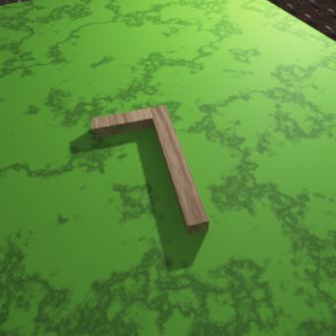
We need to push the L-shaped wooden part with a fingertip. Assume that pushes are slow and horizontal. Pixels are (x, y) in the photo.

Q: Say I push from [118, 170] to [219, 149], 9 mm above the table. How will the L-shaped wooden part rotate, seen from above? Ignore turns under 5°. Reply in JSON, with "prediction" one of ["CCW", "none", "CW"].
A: {"prediction": "CCW"}

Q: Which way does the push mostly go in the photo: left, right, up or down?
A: right
